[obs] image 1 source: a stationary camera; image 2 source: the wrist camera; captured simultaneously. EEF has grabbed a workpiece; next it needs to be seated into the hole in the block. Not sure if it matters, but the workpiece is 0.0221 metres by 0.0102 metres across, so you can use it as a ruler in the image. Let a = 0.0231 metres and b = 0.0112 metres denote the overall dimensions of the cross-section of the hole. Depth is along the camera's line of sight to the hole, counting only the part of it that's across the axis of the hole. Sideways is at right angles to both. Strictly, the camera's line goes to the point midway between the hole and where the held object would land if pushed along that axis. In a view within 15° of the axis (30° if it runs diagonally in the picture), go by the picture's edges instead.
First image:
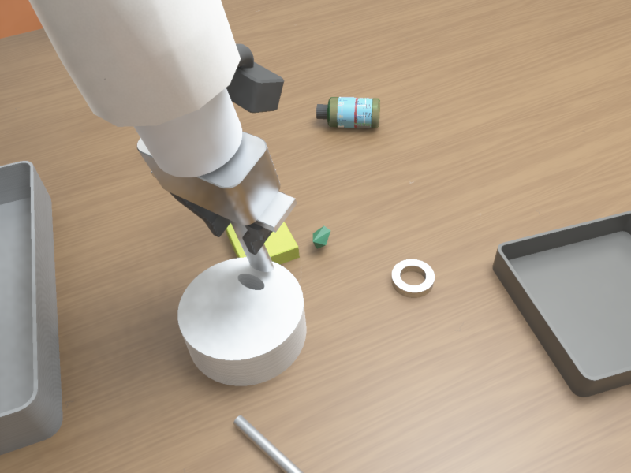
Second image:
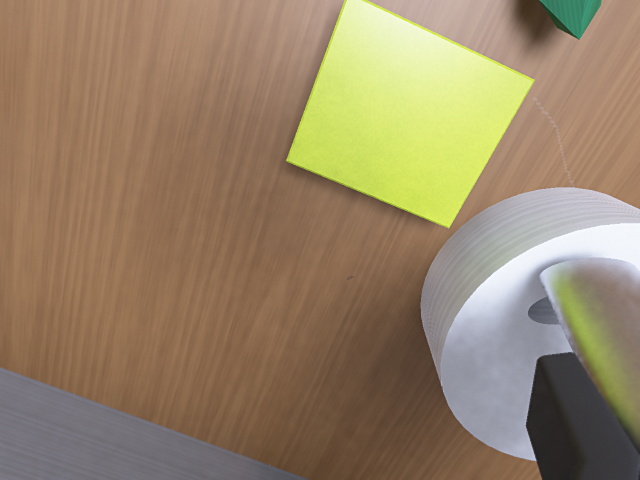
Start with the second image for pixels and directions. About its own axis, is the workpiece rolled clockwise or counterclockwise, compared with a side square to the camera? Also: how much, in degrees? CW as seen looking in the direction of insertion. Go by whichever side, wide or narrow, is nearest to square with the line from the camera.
Clockwise, 29°

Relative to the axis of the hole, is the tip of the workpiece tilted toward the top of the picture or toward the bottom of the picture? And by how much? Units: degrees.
Up, 10°

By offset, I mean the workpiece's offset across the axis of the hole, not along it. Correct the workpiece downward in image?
Yes

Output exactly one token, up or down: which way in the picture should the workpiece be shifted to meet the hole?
down

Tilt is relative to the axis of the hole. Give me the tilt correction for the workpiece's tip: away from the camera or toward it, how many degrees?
Toward the camera, 4°

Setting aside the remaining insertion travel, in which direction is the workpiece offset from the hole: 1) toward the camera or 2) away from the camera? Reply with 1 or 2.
1
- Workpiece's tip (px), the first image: (261,265)
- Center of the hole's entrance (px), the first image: (251,281)
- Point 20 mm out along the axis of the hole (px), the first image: (247,263)
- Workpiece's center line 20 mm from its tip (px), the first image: (253,246)
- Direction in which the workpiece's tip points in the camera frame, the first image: [0.23, 0.70, 0.67]
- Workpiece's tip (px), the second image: (587,275)
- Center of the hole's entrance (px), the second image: (570,307)
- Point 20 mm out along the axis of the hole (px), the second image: (616,354)
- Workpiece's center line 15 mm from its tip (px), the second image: (612,312)
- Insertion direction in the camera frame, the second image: [0.04, -0.40, 0.92]
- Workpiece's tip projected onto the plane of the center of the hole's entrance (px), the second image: (575,265)
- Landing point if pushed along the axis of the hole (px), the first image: (262,270)
